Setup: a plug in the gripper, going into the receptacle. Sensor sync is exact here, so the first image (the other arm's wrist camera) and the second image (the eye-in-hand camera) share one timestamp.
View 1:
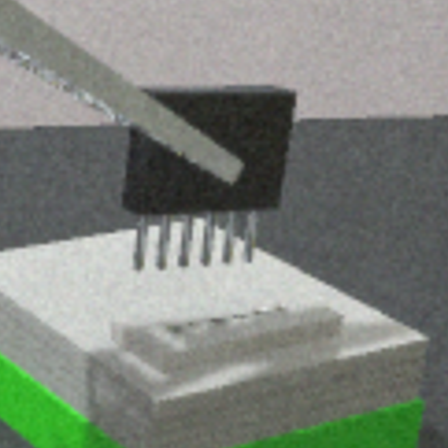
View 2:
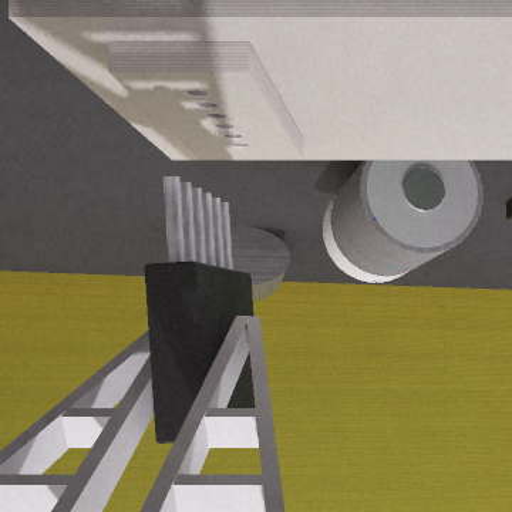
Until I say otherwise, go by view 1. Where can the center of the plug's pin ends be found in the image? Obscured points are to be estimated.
[193, 265]
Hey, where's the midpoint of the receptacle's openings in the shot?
[229, 318]
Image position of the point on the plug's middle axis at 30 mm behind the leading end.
[216, 100]
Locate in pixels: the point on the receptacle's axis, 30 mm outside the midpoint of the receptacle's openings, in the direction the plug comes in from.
[246, 165]
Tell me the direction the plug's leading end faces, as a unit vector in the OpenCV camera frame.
[-0.09, 0.90, 0.42]
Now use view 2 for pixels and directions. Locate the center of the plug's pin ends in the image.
[199, 191]
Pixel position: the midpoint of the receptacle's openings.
[220, 122]
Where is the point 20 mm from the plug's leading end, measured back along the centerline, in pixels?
[208, 339]
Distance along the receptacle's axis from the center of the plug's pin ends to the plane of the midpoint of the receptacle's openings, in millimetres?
12.4 mm
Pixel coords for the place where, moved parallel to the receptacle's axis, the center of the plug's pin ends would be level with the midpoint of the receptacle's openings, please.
[200, 100]
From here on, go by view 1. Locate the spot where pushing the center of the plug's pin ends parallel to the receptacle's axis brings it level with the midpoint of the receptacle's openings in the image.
[187, 327]
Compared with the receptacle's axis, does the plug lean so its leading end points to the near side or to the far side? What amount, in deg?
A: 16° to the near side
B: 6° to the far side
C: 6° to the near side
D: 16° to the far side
C
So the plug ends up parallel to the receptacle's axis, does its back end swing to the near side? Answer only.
Yes
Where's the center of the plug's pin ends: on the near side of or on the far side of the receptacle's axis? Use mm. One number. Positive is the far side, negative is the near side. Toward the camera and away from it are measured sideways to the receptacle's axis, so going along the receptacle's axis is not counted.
-6.5
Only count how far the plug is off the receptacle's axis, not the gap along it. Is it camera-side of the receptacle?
Yes.
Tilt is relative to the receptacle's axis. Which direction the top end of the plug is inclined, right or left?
It is inclined to the right.
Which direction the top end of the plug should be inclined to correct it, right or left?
It should be inclined to the left.
